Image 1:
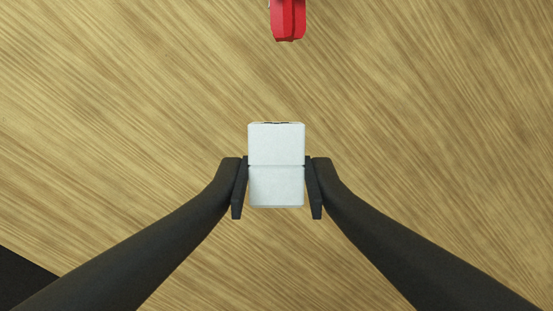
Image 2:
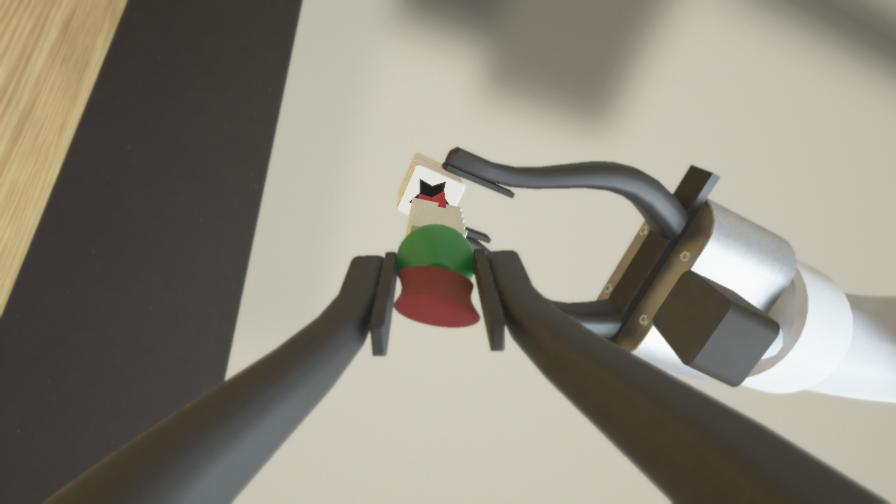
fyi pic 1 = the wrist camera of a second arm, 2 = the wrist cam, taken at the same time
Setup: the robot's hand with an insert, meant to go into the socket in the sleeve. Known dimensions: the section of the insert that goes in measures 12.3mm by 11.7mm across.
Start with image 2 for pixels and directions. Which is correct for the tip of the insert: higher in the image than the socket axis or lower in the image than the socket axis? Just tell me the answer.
higher
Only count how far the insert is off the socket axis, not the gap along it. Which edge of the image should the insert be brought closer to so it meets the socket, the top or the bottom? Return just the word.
bottom
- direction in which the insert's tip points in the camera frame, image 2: [-0.04, -0.37, 0.93]
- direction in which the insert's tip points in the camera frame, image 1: [0.04, 0.99, 0.13]
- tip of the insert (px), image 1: (287, 39)
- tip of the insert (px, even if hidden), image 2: (433, 206)
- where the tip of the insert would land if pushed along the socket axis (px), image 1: (286, 122)
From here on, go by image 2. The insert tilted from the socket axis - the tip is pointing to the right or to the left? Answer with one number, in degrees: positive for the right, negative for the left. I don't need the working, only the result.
2
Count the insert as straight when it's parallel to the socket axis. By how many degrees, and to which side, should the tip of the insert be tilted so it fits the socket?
2° to the left
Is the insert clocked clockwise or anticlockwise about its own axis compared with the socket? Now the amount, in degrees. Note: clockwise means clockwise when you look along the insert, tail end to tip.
anticlockwise, 13°
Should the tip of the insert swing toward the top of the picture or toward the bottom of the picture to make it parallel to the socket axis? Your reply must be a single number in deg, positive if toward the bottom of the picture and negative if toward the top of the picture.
1
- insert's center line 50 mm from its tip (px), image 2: (435, 274)
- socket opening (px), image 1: (276, 122)
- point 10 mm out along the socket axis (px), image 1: (276, 93)
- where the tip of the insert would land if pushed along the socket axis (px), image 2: (429, 186)
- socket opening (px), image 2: (430, 197)
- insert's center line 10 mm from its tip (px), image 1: (286, 8)
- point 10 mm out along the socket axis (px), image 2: (431, 204)
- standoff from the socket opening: 28 mm
